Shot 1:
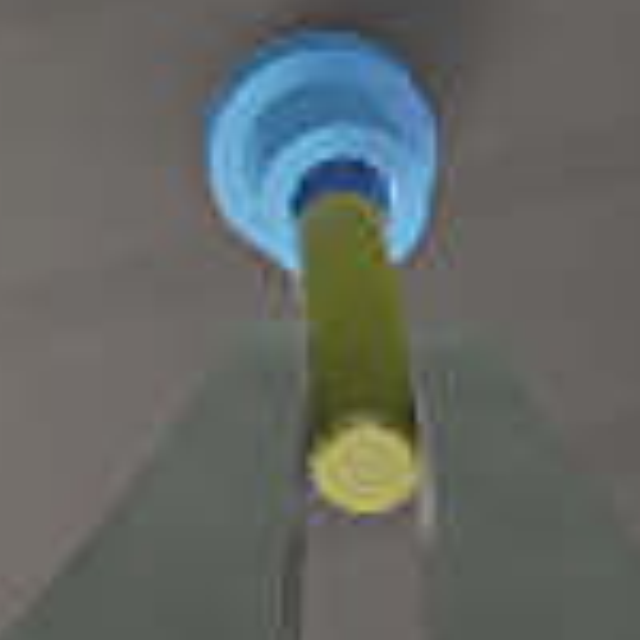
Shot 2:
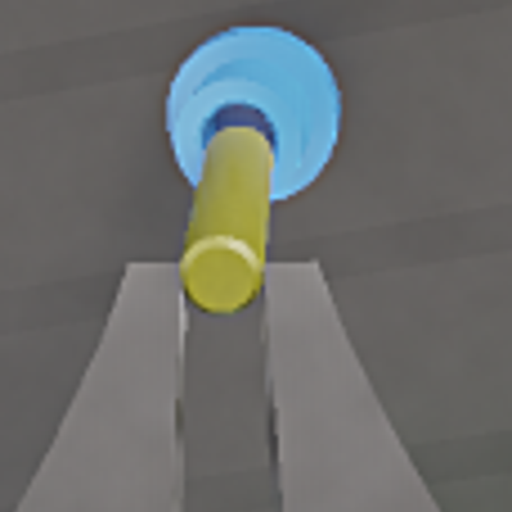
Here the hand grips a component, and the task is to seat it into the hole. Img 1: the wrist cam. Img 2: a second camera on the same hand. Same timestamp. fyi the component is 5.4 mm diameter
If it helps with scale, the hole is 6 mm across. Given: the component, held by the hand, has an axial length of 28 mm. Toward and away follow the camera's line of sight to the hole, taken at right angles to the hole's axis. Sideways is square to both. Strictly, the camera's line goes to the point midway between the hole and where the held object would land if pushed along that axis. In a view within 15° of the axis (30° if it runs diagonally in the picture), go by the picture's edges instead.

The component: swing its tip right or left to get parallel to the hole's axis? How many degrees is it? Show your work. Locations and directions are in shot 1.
Tip at [340, 230]
20 mm back along its center line: [359, 390]
If it were straight, that would be at [402, 391]
The difference has a component of 40.1 px left
At about 19.51 px/mm, that's 40.1 / 19.51 = 2.1 mm
Its back end leans asin(2.1 / 20) = 6° that way, so its tip points right
Answer: 6° left
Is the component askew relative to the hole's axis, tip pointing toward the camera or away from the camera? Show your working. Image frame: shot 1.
If it were straight, the component would be seen about 26° from end-on
It's seen about 24° from end-on
Its back end leans 26 - 24 = 2° toward the camera, so its tip points away from the camera
Answer: Away
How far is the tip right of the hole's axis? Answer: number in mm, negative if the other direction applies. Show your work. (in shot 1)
Tip at [340, 230], hole at [342, 204]
Gap along the axis ≈ 4.0 mm
Pushed straight in, it lands at [330, 203]
Its miss has a component of 10.9 px left
Scale that way ≈ 16.68 px/mm
Offset = 10.9 / 16.68 = 0.7 mm
Answer: -0.7
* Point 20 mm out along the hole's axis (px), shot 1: [403, 357]
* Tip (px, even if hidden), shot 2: [239, 158]
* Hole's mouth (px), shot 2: [237, 142]
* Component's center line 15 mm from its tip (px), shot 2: [230, 217]
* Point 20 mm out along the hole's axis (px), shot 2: [193, 216]
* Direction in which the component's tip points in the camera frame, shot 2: [-0.02, -0.36, 0.93]
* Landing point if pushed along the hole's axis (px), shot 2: [246, 144]
